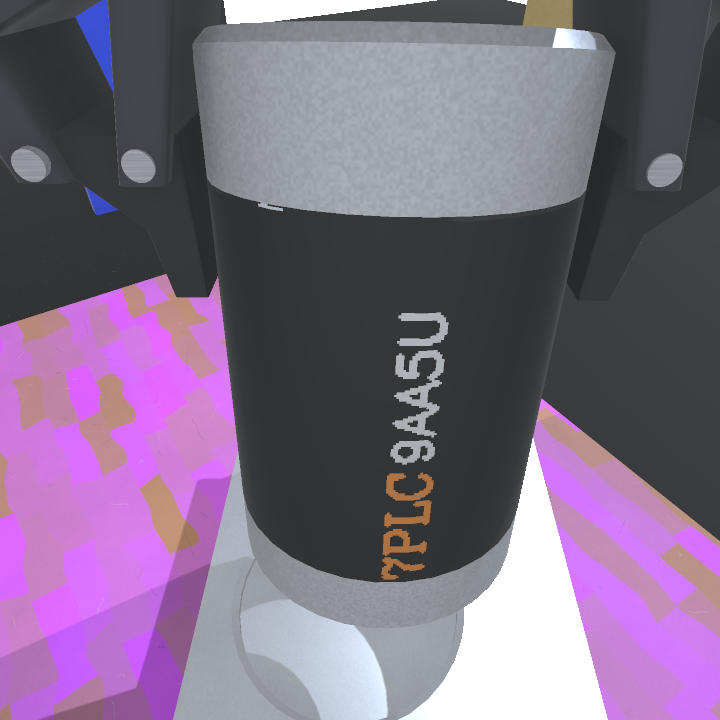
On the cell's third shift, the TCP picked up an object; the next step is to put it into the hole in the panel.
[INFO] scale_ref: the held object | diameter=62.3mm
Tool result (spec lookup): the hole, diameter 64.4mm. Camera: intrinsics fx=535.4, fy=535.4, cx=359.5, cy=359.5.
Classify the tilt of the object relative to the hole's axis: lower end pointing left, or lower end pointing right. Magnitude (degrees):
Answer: 0 degrees

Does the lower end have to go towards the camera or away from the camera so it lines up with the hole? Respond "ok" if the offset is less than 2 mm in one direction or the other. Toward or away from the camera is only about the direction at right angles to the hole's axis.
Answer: ok

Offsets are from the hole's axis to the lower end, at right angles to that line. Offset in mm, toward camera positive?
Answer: -1.3 mm

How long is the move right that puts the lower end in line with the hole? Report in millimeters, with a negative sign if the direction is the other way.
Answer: -7.5

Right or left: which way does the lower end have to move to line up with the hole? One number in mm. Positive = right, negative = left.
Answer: -7.5

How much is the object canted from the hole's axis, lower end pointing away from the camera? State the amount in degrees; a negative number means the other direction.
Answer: -14

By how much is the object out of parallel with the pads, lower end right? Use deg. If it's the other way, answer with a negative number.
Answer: -1

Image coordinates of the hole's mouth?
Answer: (348, 595)

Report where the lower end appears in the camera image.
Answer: (377, 516)

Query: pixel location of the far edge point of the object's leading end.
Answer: (376, 442)

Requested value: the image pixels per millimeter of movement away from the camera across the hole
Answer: 3.4

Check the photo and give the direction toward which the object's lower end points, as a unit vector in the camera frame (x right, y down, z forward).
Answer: [-0.02, 0.88, 0.48]

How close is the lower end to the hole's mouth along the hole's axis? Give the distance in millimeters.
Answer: 41.9 mm

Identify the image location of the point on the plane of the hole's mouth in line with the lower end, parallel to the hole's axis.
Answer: (373, 591)
